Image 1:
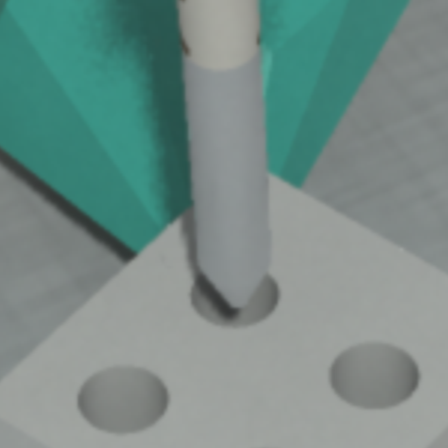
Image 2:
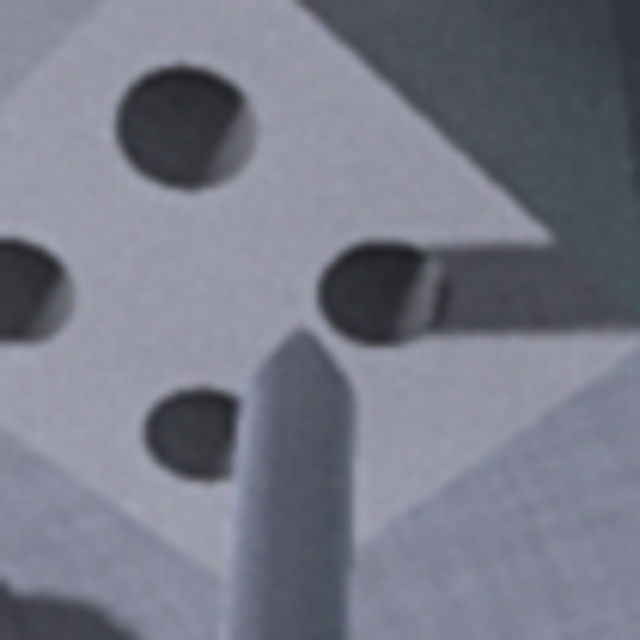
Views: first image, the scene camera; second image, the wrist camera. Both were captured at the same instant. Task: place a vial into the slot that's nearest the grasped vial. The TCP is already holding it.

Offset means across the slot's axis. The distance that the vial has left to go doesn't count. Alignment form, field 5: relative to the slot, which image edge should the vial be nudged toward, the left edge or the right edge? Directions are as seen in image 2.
Right edge
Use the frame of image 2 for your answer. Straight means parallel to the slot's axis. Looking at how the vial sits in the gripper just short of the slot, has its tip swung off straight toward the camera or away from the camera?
Its tip has swung 2° away from the camera.
